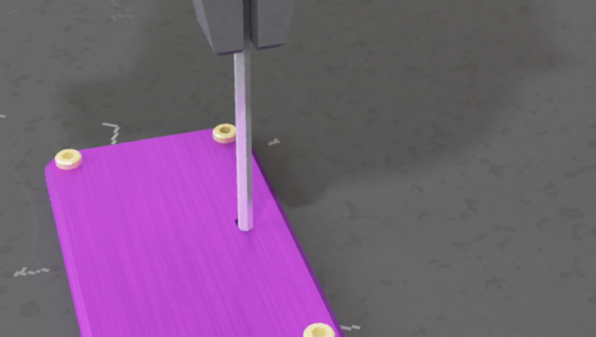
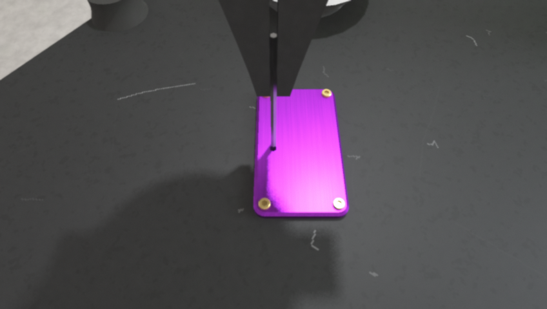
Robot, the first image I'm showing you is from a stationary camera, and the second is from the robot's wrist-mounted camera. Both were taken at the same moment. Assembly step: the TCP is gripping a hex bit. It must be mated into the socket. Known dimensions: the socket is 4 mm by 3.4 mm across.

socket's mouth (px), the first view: (243, 221)
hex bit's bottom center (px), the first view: (245, 227)
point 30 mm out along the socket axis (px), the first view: (240, 100)
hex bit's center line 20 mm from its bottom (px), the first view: (244, 148)
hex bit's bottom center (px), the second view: (273, 144)
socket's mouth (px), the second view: (273, 148)
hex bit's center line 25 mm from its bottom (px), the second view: (273, 116)
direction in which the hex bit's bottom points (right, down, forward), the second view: [0.00, 0.52, 0.86]
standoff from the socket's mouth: 0.2 mm
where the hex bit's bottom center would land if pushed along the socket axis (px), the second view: (273, 145)
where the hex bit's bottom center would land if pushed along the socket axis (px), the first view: (245, 227)
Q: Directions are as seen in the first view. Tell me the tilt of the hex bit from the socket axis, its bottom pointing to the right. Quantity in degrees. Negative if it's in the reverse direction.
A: -0.2
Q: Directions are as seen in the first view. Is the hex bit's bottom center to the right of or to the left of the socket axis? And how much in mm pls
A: 0.4 mm right
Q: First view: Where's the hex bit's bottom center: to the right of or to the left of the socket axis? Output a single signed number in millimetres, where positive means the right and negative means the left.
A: 0.4
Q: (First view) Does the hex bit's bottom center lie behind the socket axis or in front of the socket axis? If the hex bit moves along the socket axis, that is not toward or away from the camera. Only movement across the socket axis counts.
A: in front
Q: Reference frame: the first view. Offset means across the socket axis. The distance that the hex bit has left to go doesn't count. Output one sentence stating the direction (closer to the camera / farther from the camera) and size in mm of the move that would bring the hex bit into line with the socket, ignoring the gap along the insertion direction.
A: Move it 2.1 mm farther from the camera.
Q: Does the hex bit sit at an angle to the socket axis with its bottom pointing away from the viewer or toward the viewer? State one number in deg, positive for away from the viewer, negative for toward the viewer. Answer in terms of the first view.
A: 0.9
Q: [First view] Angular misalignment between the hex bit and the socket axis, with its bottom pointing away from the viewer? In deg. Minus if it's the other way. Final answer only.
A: 0.9
